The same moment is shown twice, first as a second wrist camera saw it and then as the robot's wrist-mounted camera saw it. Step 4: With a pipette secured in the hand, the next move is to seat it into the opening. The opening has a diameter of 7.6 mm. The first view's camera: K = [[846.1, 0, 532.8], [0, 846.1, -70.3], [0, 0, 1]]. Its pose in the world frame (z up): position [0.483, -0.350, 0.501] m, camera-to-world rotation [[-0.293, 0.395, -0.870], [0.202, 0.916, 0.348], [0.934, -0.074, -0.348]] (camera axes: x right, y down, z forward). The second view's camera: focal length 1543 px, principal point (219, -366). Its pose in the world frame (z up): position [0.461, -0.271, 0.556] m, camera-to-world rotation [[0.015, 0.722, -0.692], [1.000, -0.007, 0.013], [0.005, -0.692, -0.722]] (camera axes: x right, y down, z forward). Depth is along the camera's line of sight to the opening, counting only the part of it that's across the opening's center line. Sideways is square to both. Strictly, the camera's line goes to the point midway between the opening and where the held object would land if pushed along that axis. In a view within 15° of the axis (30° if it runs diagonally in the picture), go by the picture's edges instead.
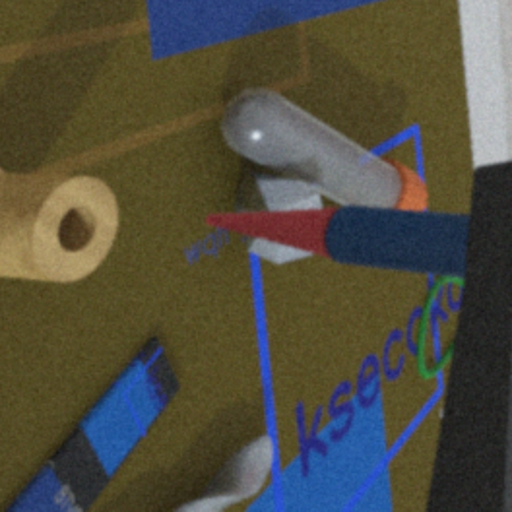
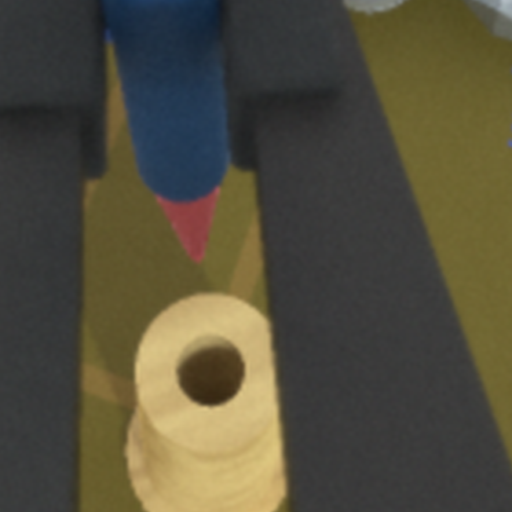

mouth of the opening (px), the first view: (77, 228)
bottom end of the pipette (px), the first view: (208, 219)
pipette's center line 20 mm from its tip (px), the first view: (307, 229)
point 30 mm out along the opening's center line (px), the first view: (222, 237)
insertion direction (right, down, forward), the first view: [-0.93, 0.07, 0.35]
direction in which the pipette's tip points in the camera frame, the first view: [-0.90, 0.07, 0.44]
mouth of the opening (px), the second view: (210, 370)
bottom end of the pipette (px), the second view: (196, 254)
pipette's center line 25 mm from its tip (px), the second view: (184, 163)
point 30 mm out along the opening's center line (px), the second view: (210, 261)
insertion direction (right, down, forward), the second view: [0.00, 0.69, 0.72]
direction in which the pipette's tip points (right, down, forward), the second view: [0.03, 0.63, 0.78]
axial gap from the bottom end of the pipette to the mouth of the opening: 0.0262 m
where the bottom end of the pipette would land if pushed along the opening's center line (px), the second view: (198, 348)
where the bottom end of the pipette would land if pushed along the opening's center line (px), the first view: (84, 212)
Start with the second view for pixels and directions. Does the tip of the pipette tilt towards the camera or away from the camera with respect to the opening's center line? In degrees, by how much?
5° away
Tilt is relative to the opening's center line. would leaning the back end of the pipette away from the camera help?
yes
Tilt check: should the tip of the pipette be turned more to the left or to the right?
left
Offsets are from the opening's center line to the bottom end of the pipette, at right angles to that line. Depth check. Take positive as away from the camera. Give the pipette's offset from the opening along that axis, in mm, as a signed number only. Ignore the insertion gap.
+2.3
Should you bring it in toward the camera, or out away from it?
In toward the camera
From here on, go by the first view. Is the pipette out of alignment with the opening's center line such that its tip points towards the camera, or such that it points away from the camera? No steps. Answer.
away
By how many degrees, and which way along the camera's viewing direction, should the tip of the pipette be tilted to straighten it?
5° toward the camera
